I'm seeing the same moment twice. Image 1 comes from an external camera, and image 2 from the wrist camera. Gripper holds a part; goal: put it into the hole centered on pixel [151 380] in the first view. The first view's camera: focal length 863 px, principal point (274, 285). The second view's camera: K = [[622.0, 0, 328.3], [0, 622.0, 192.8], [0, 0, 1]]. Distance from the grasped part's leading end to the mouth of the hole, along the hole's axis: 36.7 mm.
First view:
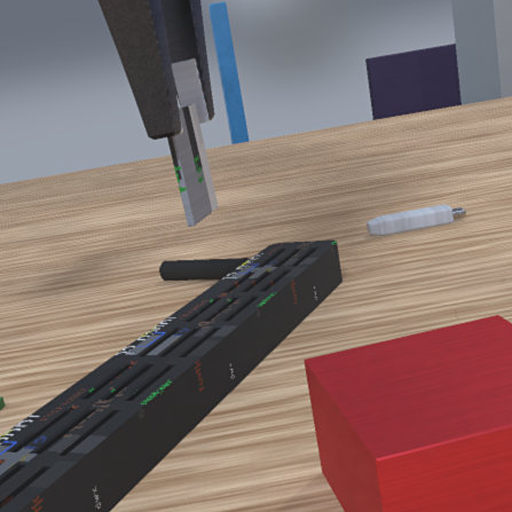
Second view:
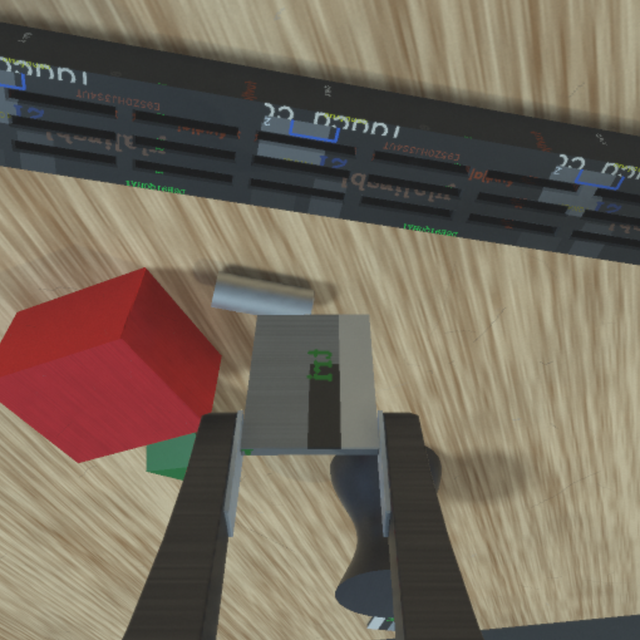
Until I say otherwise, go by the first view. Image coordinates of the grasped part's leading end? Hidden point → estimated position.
(204, 216)
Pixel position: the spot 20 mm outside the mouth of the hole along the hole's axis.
(136, 311)
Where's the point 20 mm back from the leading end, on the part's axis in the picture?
(188, 149)
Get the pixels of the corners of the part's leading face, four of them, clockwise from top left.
(188, 227), (212, 208), (218, 207), (195, 226)
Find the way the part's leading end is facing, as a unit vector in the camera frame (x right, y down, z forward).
[0.20, 0.95, 0.26]
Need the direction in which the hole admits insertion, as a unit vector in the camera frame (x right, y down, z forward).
[0.16, 0.95, 0.28]
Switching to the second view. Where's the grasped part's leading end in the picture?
(313, 317)
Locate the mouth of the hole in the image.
(183, 172)
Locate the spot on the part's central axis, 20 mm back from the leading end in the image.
(311, 394)
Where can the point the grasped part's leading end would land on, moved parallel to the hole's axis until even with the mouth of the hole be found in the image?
(317, 211)
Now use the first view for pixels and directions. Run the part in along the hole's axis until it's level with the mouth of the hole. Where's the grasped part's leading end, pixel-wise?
(225, 332)
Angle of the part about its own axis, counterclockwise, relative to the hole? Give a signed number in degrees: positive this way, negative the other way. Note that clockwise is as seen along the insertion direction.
11
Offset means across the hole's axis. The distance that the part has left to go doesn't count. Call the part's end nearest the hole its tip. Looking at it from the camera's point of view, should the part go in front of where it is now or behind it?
front
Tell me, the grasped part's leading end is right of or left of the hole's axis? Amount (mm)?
23.7 mm right
